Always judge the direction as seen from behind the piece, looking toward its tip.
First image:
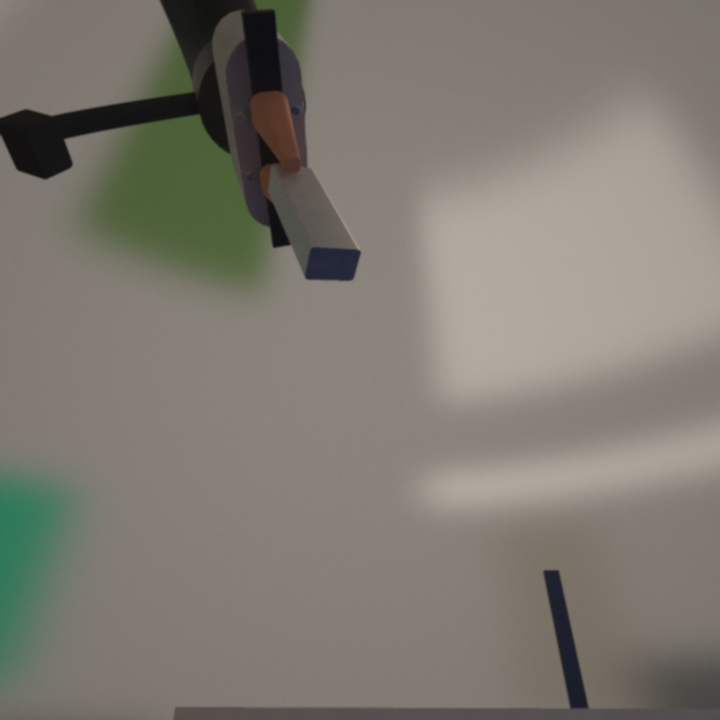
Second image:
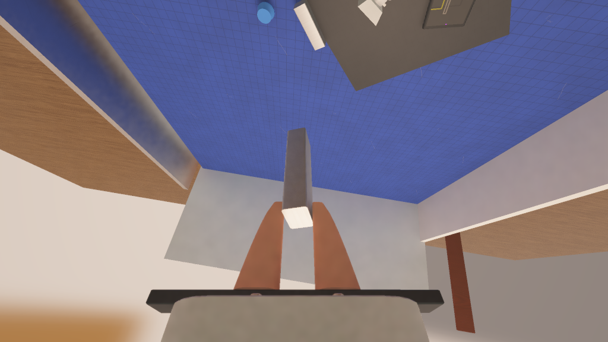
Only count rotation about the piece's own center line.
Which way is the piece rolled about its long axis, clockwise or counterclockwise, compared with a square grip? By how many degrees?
Counterclockwise, 14°
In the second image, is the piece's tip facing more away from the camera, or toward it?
Away
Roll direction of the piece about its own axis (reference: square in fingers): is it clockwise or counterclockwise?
Counterclockwise
